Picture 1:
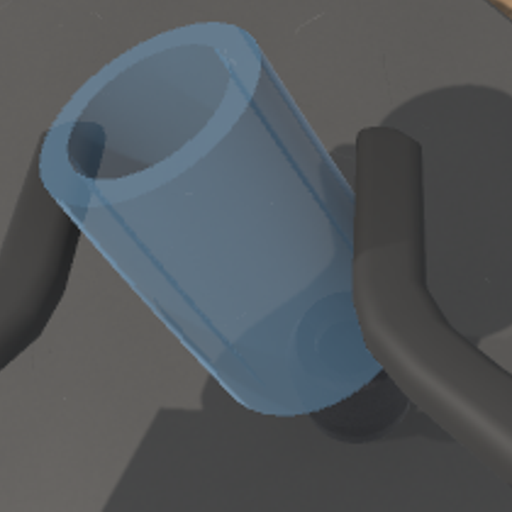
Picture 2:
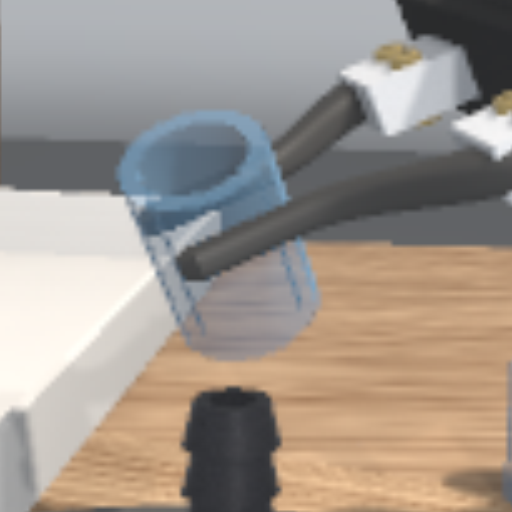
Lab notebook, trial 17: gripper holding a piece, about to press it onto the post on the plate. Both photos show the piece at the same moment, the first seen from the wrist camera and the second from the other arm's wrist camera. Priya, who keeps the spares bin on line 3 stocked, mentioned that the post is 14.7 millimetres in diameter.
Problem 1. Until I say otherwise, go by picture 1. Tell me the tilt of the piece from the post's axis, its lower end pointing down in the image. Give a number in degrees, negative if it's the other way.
22
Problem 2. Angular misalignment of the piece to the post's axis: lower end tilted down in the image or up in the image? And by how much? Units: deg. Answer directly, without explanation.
Down, 22 deg
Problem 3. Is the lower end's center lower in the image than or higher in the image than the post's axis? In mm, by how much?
Lower, 1.8 mm
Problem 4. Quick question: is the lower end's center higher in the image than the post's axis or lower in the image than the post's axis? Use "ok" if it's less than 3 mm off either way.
ok
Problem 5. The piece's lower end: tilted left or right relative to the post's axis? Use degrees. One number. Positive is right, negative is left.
24
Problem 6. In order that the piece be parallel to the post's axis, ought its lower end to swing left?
Yes
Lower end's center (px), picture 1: (313, 325)
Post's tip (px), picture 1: (349, 341)
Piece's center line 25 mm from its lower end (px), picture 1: (176, 150)
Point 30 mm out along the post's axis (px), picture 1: (338, 259)
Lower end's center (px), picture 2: (250, 310)
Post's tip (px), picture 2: (232, 398)
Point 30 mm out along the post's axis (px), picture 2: (235, 201)
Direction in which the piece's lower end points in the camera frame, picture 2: [0.11, 0.72, 0.68]
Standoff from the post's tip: 14.3 mm
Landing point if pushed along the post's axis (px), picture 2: (248, 403)
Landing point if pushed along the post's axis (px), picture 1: (321, 356)
